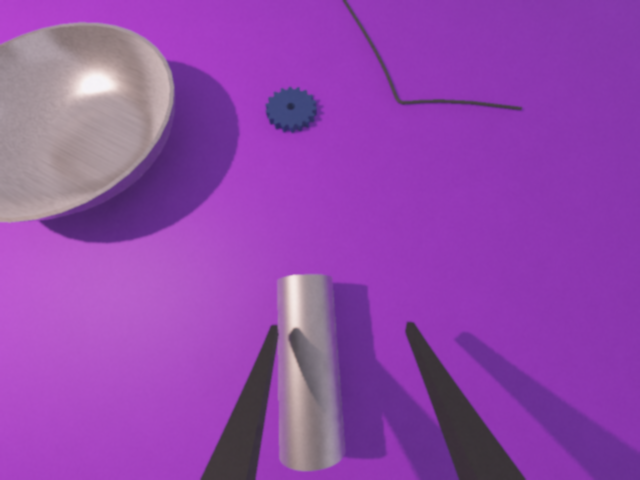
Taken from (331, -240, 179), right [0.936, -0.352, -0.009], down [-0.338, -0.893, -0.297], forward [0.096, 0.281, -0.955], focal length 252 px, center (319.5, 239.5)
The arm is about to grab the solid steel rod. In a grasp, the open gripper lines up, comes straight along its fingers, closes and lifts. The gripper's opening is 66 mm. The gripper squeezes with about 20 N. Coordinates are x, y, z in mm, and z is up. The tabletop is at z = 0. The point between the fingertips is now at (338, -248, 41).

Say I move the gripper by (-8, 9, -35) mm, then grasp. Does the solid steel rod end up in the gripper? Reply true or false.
true

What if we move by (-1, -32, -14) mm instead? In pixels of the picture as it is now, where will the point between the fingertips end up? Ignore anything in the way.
(361, 387)

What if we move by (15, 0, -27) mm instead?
(360, 317)

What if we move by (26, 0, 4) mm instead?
(389, 309)

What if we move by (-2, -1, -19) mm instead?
(337, 329)

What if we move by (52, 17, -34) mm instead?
(399, 272)
